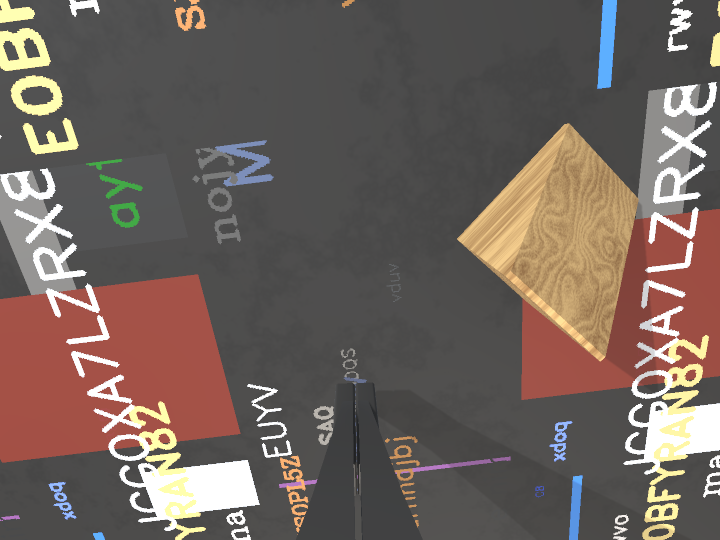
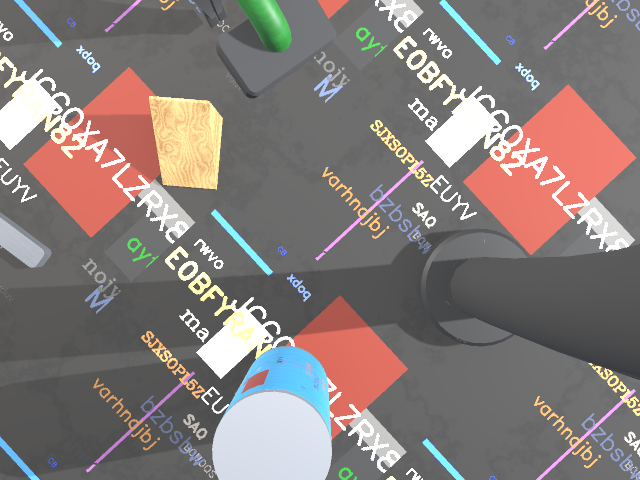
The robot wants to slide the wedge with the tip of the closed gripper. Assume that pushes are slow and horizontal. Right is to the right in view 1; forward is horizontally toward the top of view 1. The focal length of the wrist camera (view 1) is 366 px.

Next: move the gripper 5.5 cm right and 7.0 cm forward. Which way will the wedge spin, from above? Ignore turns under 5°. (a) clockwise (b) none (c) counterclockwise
a

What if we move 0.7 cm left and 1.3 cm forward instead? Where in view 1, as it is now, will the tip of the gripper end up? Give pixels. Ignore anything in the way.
(338, 369)

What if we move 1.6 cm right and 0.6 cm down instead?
(390, 386)
